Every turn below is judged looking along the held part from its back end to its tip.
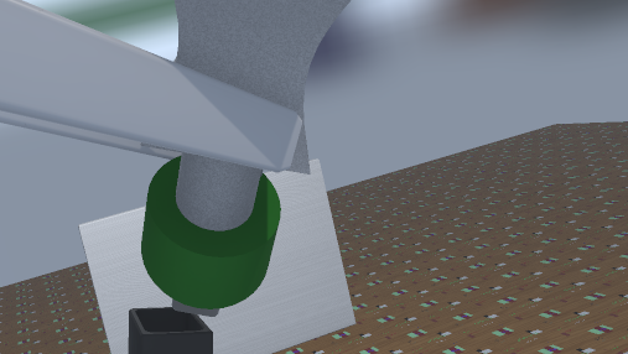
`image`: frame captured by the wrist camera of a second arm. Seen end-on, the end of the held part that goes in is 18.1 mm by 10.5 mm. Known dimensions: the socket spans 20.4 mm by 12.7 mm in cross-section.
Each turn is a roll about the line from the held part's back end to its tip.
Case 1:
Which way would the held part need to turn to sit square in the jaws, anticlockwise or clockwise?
Anticlockwise
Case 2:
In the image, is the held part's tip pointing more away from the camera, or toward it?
Away
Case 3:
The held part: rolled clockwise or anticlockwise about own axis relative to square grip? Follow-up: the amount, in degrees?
Clockwise, 15°
